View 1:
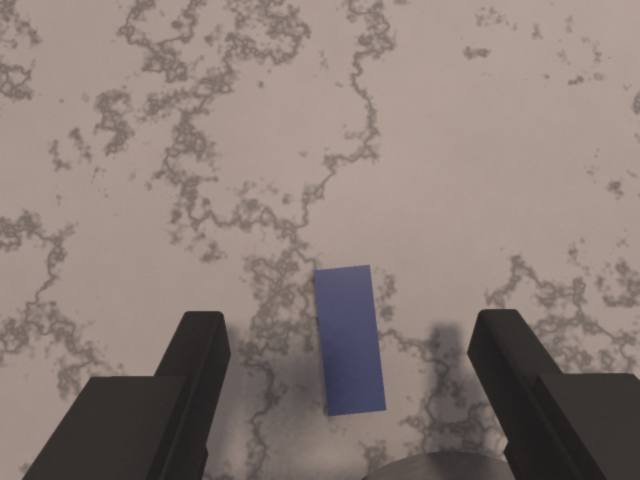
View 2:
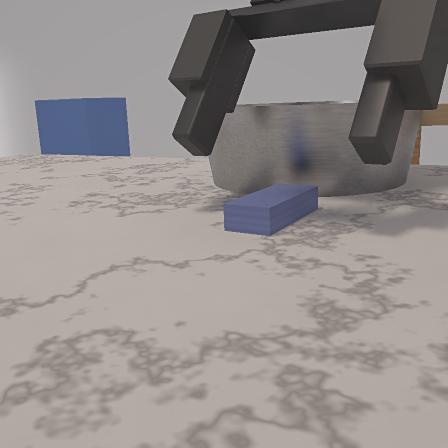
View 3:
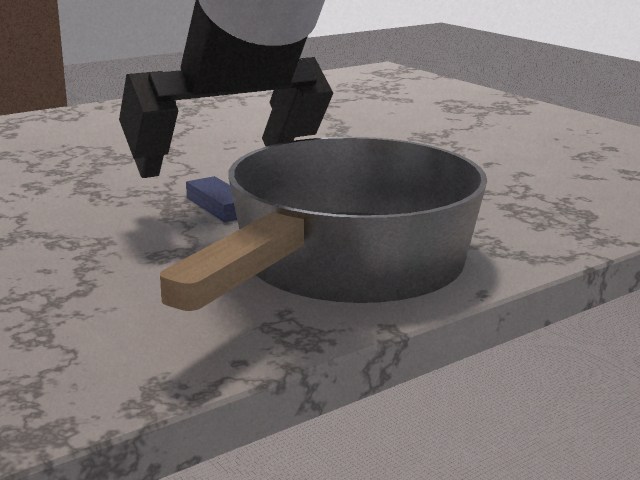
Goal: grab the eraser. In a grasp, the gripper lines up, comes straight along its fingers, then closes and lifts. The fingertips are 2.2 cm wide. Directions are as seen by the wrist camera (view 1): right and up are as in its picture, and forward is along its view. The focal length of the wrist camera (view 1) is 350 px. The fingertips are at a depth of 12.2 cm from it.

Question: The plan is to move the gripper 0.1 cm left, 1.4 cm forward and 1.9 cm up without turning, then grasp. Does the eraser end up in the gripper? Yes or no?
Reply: No

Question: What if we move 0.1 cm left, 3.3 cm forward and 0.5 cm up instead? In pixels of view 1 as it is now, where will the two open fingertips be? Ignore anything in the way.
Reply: (246, 300) and (436, 299)

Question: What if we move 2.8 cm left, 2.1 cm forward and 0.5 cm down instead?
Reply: (172, 330) and (378, 329)
